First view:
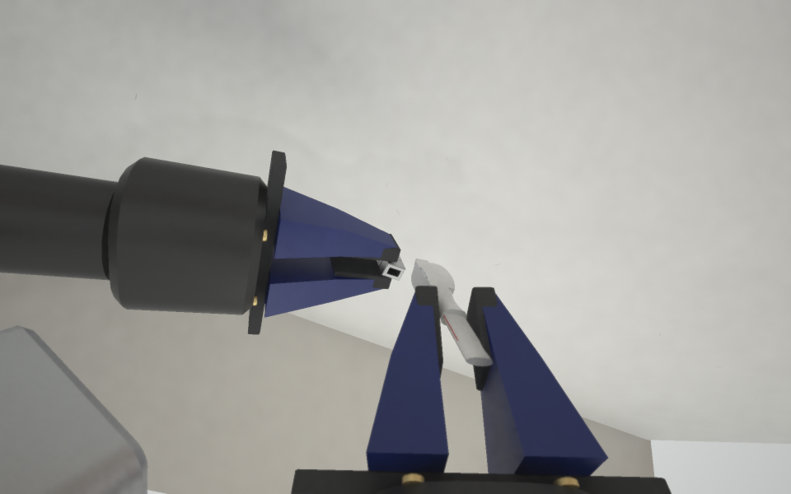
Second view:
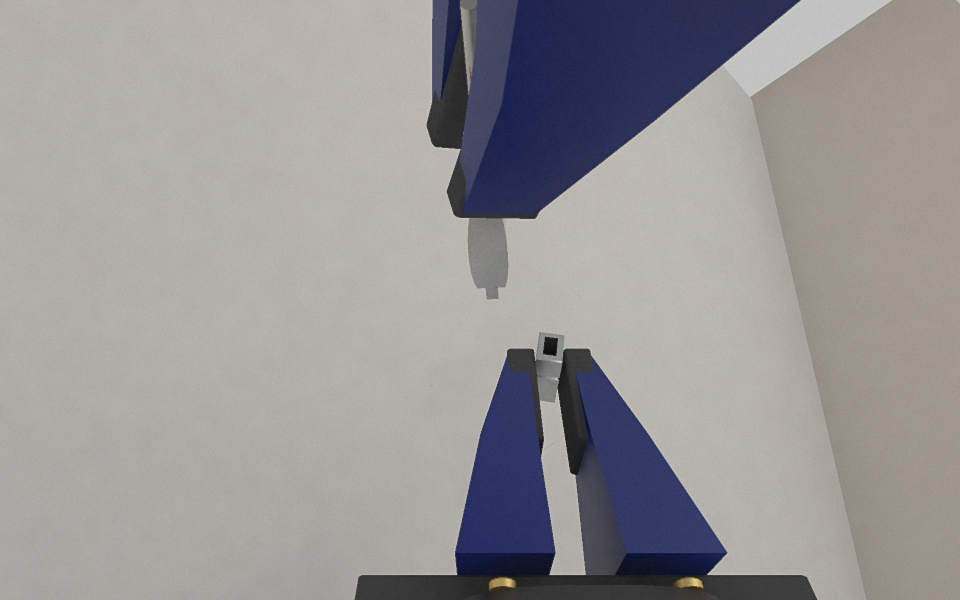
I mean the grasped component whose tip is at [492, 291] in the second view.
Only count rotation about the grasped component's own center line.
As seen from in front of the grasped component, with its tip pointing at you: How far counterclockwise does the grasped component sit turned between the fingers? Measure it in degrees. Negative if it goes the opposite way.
15.3
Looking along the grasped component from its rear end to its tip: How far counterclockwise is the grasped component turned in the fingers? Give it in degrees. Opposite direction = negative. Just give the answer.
-15.3
